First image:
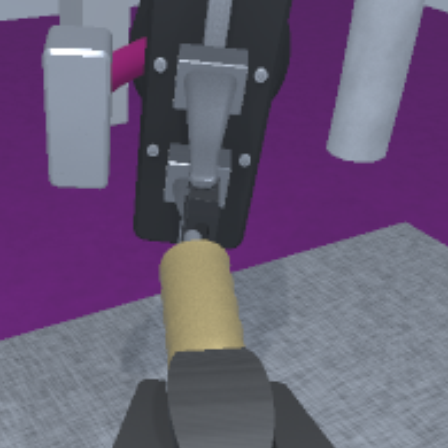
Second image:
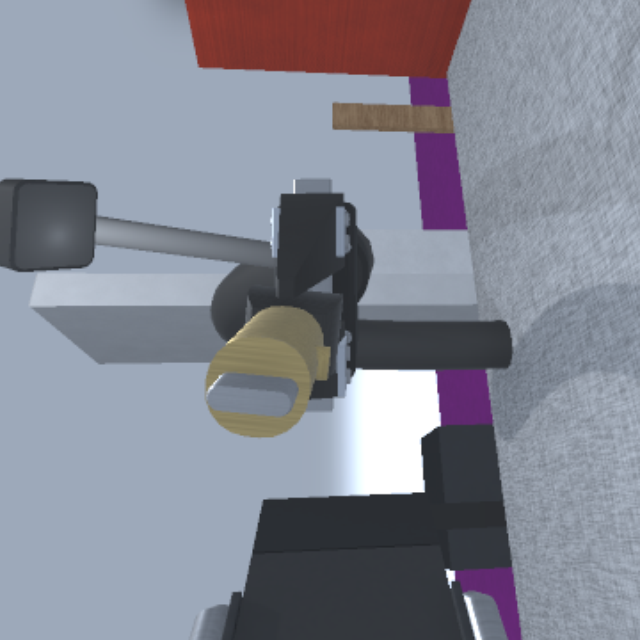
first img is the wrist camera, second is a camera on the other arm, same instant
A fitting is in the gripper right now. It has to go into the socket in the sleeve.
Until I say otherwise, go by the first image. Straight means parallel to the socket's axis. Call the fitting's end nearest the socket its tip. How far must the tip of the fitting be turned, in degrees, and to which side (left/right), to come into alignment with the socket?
7 degrees, right

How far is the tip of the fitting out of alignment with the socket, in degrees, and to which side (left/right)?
7 degrees, left

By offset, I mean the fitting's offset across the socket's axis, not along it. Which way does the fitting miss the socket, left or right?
left

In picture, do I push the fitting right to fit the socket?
Yes

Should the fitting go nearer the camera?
No

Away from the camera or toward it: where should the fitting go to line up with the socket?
Away from it

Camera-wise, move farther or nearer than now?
Farther

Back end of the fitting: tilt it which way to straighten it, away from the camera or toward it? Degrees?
Toward the camera, 3°

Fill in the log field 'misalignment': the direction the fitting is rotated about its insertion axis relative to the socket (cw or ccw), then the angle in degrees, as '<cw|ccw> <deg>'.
ccw 7

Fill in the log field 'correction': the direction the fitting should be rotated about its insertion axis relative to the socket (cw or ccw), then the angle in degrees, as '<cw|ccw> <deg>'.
cw 7

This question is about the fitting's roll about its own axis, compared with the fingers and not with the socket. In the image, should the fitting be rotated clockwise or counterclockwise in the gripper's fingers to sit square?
clockwise

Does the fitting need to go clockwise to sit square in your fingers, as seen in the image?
Yes
